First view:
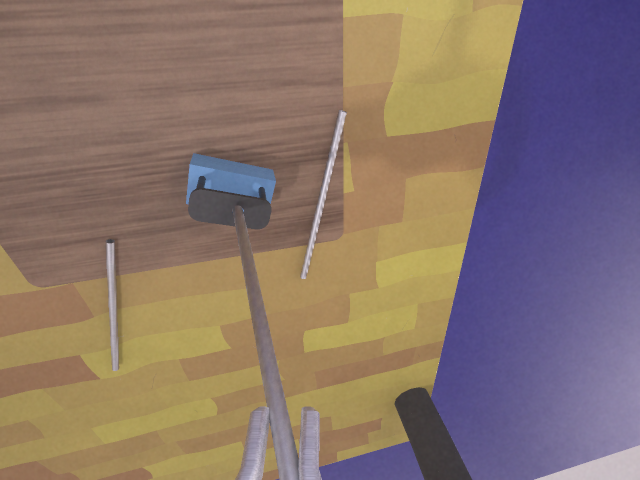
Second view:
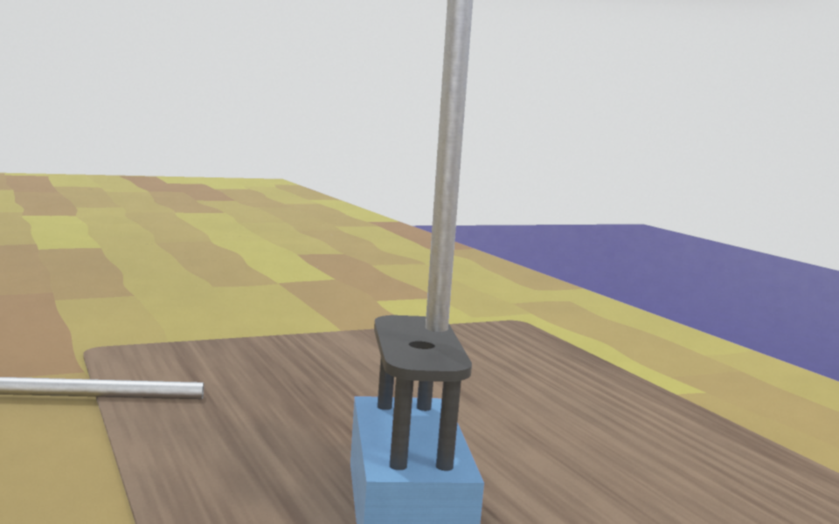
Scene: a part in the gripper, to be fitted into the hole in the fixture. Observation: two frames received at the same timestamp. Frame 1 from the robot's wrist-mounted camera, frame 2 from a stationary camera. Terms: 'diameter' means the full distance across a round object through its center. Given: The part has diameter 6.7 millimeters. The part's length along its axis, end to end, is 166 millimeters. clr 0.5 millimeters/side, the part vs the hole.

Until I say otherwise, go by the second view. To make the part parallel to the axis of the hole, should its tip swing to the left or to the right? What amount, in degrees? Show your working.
Tip at x=436, y=327
50 mm back along its center line: x=448, y=157
If it were straight, that would be at x=451, y=155
The difference has a component of 2.3 px to the left
At about 3.62 px/mm, that's 2.3 / 3.62 = 0.6 mm
Its tail end leans asin(0.6 / 50) = 1° that way, so its tip points to the right
Final answer: 1° left

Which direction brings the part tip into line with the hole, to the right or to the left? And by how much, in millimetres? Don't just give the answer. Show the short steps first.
Tip at x=436, y=327, hole at x=421, y=345
Gap along the axis ≈ 5.1 mm
Pushed straight in, it lands at x=435, y=344
Its miss has a component of 13.4 px to the right
Scale that way ≈ 3.43 px/mm
Offset = 13.4 / 3.43 = 3.9 mm
Final answer: 3.9 mm left

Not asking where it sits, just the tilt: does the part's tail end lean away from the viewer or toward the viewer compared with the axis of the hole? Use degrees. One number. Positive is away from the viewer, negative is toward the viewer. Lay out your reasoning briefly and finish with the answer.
If it were straight, the part would be seen about 74° from end-on
It's seen about 69° from end-on
Its tail end leans 74 - 69 = 5° toward the viewer, so its tip points away from the viewer
Final answer: -5
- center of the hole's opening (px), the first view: x=238, y=211
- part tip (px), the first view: x=237, y=209
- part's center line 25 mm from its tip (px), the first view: x=241, y=230
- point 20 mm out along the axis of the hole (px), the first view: x=238, y=226
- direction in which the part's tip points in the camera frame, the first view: [-0.30, -0.58, 0.76]
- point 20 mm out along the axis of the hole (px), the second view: x=427, y=278
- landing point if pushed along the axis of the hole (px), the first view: x=237, y=206

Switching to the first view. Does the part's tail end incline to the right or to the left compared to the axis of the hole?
right
